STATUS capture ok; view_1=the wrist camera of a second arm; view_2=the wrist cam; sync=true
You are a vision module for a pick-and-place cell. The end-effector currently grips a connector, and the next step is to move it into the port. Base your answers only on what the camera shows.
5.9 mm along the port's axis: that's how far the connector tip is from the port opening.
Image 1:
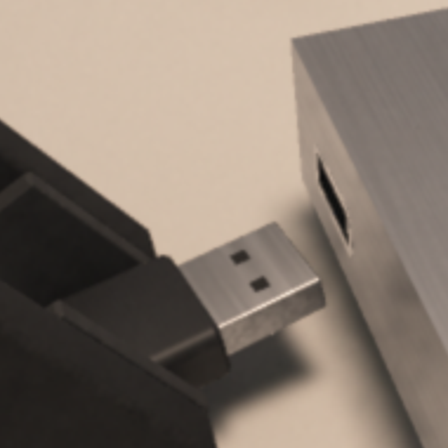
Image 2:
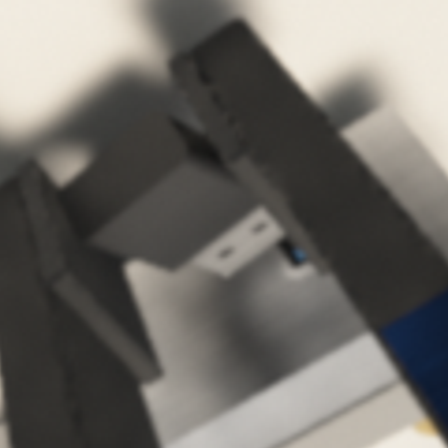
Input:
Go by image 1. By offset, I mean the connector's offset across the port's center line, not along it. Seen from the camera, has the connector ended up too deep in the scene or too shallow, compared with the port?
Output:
Too shallow

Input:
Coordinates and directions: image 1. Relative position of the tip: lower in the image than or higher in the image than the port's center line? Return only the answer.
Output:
lower

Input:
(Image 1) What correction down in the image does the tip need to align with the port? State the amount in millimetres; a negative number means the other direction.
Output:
-6

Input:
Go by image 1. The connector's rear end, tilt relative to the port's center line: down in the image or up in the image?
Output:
down

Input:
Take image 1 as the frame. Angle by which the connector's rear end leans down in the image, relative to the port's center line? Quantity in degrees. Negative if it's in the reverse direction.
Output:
11

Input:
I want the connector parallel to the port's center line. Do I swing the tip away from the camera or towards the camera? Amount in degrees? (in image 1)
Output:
towards, 4°

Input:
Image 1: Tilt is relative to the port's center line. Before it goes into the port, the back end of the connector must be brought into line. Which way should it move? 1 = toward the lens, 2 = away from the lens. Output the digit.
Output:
2

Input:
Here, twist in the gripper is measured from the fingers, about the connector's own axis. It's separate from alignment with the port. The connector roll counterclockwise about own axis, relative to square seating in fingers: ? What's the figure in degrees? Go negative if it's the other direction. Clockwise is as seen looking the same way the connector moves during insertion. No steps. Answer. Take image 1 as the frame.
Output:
-1
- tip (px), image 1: x=300, y=262
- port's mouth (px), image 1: x=332, y=198
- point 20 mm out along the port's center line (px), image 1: x=156, y=242
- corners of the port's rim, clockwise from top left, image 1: x=316, y=150, x=347, y=215, x=349, y=248, x=319, y=182
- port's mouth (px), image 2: x=325, y=227
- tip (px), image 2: x=255, y=234
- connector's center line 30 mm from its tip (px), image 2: x=123, y=178
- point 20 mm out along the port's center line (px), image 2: x=285, y=188
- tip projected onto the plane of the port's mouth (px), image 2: x=267, y=244
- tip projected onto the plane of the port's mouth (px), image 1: x=351, y=249

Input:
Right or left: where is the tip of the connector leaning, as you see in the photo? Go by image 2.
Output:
right

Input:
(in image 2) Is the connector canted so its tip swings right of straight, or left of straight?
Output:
Right

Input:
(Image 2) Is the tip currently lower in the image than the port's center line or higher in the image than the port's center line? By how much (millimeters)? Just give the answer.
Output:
lower, 1 mm
